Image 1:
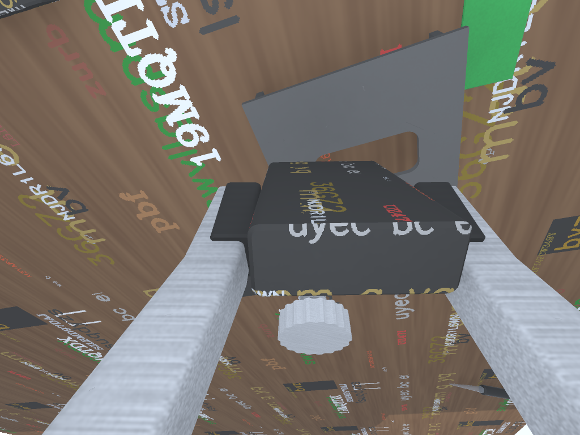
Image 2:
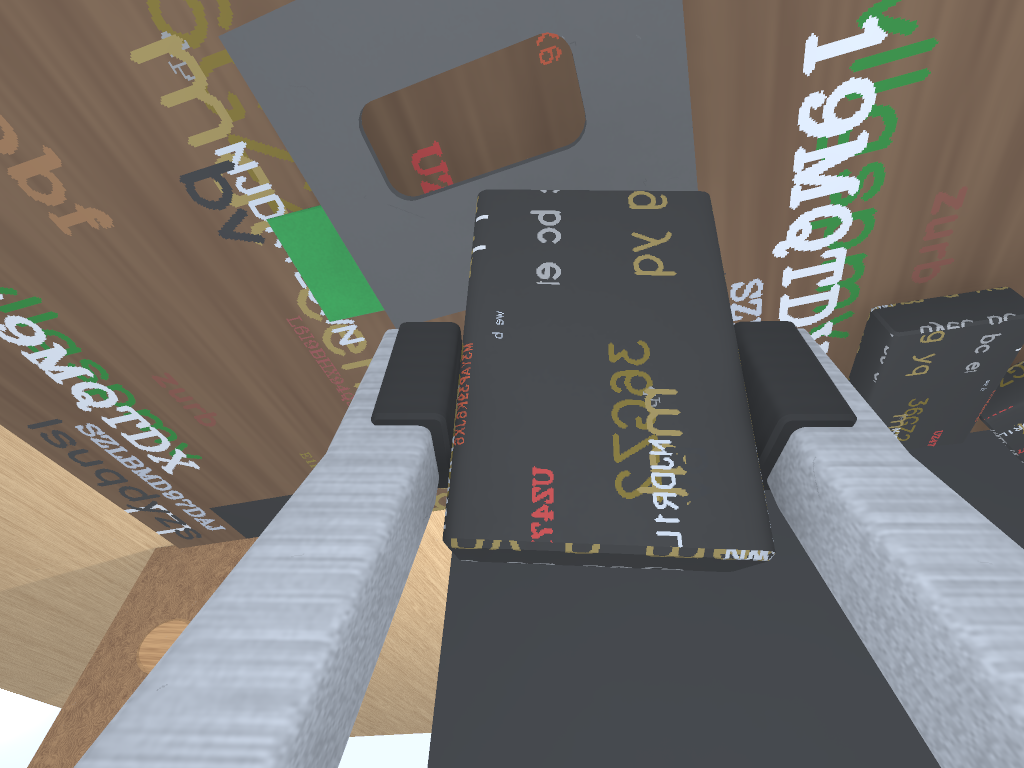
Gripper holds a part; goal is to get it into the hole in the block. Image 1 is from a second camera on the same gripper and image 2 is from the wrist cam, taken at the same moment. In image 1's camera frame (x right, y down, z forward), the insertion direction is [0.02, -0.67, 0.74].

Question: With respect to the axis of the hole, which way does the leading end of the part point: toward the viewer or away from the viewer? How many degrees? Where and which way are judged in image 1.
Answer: 19° away
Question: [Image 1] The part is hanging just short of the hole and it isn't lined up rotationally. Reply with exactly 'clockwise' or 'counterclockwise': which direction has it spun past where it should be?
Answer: clockwise
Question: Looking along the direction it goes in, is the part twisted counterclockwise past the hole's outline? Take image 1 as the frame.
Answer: No.
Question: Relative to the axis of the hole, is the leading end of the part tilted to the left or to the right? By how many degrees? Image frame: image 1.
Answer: 8° left
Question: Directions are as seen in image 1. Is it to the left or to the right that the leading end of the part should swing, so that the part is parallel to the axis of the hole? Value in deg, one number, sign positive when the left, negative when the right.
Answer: -8
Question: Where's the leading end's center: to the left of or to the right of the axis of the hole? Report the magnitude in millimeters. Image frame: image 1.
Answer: 17 mm left
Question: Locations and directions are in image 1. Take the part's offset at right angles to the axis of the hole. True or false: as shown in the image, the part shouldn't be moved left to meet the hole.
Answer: True
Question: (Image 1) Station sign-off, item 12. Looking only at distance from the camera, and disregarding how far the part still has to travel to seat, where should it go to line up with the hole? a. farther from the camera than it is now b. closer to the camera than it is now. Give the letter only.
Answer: a
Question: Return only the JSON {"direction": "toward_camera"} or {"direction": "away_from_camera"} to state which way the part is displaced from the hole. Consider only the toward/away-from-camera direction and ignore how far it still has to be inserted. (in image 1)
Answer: {"direction": "toward_camera"}
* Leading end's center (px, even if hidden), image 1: (322, 181)
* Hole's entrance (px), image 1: (366, 164)
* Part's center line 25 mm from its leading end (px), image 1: (333, 206)
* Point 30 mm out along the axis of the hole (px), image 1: (382, 211)
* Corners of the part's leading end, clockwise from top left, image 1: (270, 164), (374, 162), (371, 197), (272, 199)
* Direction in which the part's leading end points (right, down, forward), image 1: [-0.01, -0.37, 0.93]
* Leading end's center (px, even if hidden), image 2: (588, 220)
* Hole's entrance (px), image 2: (472, 125)
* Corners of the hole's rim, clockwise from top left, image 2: (349, 109), (566, 23), (591, 141), (397, 206)
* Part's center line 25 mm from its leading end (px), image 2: (593, 352)
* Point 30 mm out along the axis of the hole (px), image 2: (456, 188)
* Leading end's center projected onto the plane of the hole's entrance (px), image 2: (577, 167)
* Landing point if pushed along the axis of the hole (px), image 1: (318, 147)
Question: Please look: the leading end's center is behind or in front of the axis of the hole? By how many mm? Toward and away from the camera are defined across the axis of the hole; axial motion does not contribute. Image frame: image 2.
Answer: 8 mm behind
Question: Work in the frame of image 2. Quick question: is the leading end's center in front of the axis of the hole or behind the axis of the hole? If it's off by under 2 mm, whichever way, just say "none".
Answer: Behind
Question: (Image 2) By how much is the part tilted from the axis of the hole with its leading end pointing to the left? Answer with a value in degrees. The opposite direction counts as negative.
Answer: -2
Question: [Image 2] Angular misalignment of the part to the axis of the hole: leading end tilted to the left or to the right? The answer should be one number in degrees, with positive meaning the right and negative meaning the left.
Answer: 2
